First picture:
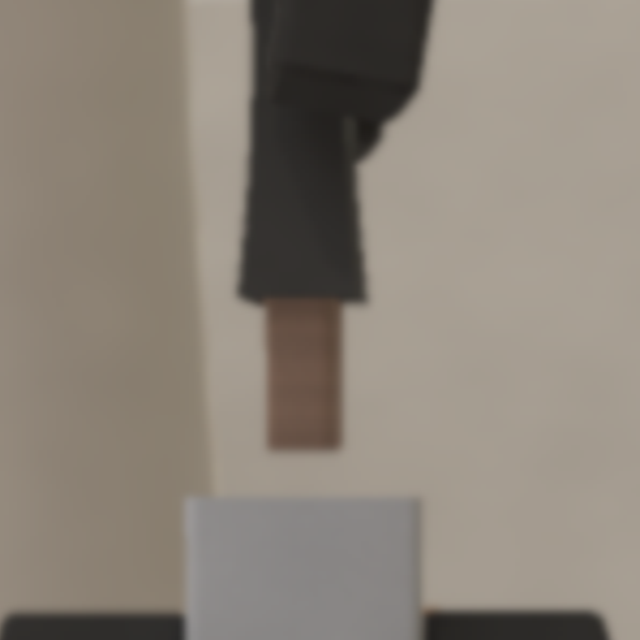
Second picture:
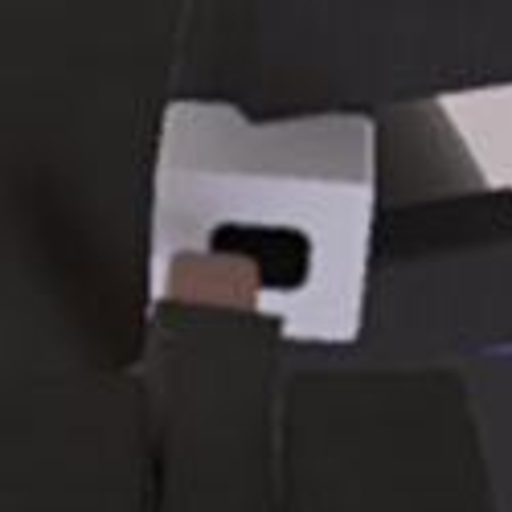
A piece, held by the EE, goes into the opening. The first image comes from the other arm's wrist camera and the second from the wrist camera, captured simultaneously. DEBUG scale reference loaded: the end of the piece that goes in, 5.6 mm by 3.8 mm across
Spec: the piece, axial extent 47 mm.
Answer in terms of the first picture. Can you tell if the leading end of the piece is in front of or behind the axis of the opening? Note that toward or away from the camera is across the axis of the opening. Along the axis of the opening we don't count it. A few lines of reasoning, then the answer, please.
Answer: The first picture: tip at (305, 450), opening at (303, 503)
The second picture: tip at (210, 276), opening at (258, 257)
Let g be the gap along the axis, d the offset away from the first picture's camera, and s the offset to the right in the first picture
s ≈ 0.1 mm
In the first picture it looks 2.8 mm out along the axis: 1.0 g - 0.04 d = 2.8
In the second picture it looks -3.0 mm across the axis (right is positive): -1.0 d + 0.01 s = -3.0
Solving: g = 2.9 mm, d = 3.0 mm
So: Behind

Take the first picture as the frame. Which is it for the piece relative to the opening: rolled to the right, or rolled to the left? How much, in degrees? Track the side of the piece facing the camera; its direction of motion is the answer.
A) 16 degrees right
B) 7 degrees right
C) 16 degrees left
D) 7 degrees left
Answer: D

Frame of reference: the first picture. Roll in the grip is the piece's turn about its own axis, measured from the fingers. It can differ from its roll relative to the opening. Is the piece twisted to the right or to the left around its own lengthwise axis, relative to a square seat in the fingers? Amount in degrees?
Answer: Left, 11 degrees

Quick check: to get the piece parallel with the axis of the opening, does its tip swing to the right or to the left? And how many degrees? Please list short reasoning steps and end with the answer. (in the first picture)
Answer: Tip at (305, 450)
10 mm back along its center line: (304, 263)
If it were straight, that would be at (304, 264)
The difference has a component of 0.1 px to the left
At about 18.46 px/mm, that's 0.1 / 18.46 = 0.0 mm
Its rear end leans asin(0.0 / 10) = 0° that way
So: 0 degrees

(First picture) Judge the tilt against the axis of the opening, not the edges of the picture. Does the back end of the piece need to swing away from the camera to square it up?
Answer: Yes

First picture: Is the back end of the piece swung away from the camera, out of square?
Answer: No
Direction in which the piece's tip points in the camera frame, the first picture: [0.00, 0.99, 0.12]
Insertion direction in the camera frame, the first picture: [0.00, 1.00, 0.05]
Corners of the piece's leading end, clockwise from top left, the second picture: (171, 245), (258, 258), (247, 307), (162, 294)
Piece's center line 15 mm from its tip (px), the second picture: (212, 416)
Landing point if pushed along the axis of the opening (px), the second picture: (212, 252)
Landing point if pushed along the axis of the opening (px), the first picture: (305, 505)

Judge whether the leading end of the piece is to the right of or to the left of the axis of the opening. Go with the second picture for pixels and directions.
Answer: Left

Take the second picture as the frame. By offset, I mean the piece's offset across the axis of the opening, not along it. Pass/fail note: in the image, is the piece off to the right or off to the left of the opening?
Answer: Off to the left
